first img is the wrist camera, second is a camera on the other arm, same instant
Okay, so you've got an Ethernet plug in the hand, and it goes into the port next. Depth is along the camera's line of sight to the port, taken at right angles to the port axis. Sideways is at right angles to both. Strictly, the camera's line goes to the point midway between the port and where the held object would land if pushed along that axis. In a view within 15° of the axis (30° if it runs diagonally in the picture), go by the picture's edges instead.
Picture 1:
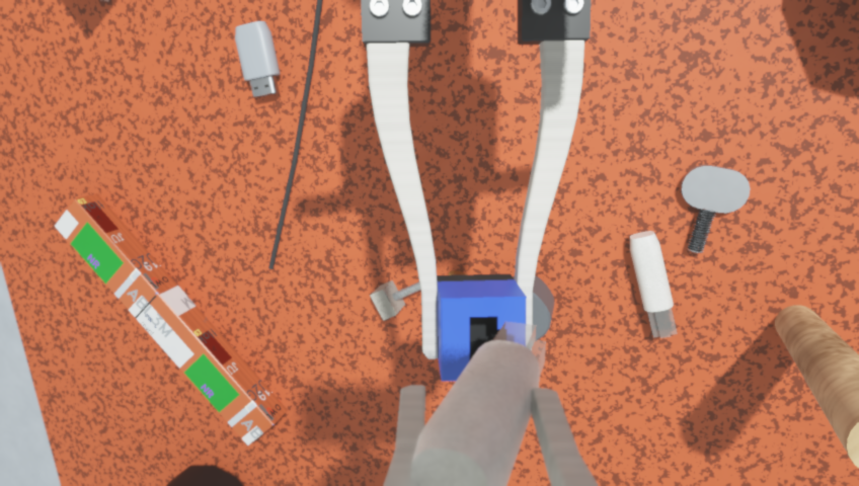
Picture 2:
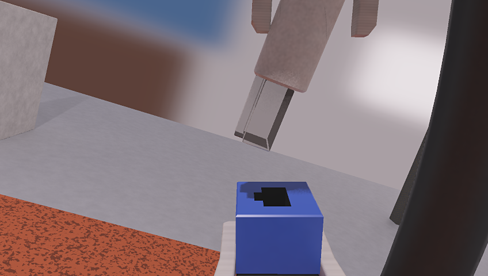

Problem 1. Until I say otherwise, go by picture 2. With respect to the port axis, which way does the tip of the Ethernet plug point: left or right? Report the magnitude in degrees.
Left, 21°

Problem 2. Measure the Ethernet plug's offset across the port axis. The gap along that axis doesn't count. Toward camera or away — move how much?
4.5 mm away from the camera.

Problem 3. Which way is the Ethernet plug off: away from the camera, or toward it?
toward
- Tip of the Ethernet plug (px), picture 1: [519, 348]
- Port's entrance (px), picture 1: [483, 340]
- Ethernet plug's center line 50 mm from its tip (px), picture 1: [457, 472]
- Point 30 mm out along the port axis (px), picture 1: [503, 394]
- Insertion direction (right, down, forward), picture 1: [-0.02, -0.19, 0.98]
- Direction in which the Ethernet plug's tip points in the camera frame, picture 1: [0.33, -0.18, 0.93]
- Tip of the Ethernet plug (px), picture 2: [255, 140]
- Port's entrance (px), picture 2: [275, 196]
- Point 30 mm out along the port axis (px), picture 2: [278, 83]
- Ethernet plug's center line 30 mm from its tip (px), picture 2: [304, 18]
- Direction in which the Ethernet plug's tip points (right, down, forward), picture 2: [-0.35, 0.90, 0.25]
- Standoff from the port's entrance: 16.6 mm
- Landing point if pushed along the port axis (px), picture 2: [254, 203]
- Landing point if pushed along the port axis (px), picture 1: [506, 323]
